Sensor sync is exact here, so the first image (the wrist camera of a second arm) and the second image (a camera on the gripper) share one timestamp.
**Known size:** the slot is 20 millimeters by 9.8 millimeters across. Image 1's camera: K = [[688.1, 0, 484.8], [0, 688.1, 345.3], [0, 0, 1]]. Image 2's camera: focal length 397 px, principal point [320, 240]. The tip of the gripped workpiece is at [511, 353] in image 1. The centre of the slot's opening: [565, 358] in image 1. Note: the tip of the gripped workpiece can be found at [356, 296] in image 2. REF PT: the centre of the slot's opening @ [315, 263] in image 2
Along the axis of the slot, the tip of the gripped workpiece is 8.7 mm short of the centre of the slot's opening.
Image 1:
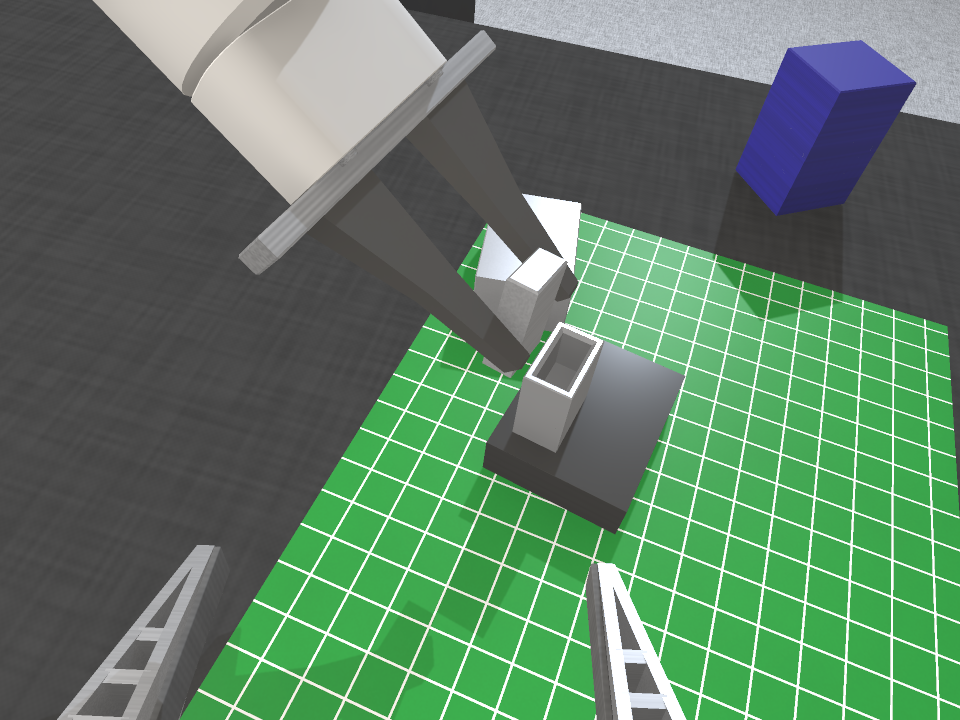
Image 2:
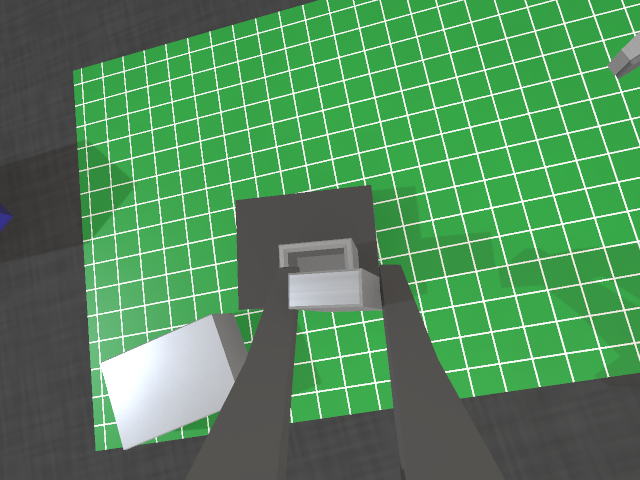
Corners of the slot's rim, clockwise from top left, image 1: [563, 330], [592, 342], [566, 387], [536, 374]
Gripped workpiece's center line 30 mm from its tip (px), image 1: [538, 270]
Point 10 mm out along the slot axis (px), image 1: [570, 336]
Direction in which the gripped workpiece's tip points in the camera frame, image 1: [-0.21, 0.73, 0.66]
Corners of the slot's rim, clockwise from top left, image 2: [286, 252], [343, 247], [345, 275], [288, 280]
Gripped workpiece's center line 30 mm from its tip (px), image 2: [323, 289]
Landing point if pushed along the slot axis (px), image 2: [358, 297]
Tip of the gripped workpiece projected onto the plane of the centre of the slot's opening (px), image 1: [508, 372]
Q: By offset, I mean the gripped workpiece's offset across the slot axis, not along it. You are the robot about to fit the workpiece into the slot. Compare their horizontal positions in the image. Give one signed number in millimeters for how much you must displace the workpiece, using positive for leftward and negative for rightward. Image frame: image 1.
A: -16 mm
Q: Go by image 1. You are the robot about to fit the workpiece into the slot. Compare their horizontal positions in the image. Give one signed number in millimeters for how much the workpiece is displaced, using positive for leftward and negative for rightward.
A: +16 mm
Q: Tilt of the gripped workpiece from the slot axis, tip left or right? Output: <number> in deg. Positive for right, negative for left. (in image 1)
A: -6
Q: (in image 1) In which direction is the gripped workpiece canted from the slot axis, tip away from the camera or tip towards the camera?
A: Towards
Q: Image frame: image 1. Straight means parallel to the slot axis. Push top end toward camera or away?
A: toward
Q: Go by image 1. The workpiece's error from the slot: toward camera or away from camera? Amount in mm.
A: Toward camera, 10 mm.
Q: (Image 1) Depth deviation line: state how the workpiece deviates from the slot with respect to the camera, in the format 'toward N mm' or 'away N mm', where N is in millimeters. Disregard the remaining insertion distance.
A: toward 10 mm
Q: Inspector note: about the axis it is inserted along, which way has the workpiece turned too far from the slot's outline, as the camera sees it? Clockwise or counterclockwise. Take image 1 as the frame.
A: clockwise
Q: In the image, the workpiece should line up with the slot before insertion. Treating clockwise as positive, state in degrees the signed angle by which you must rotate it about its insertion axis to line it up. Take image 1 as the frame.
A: -2°
